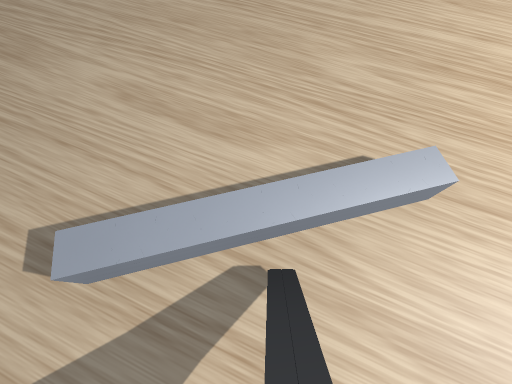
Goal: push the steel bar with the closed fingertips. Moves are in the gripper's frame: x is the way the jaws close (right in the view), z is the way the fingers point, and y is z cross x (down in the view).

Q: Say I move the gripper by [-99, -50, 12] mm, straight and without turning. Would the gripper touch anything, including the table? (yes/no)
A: yes

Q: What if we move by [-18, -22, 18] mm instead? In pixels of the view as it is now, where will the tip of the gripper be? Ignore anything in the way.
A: [246, 218]
